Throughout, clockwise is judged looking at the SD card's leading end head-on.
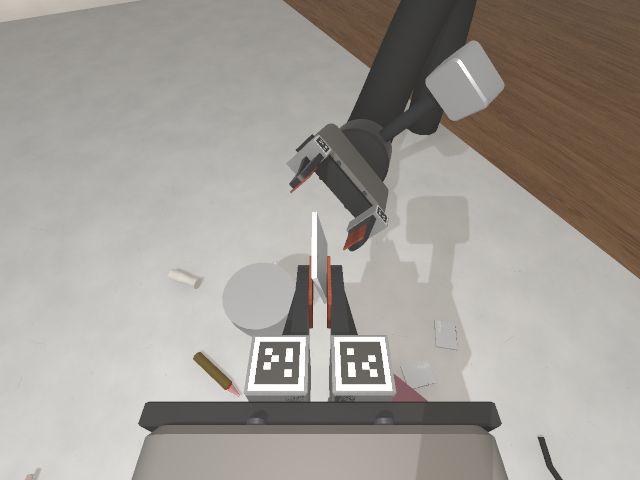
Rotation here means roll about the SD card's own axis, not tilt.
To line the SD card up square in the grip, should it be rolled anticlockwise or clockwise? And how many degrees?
12 degrees anticlockwise
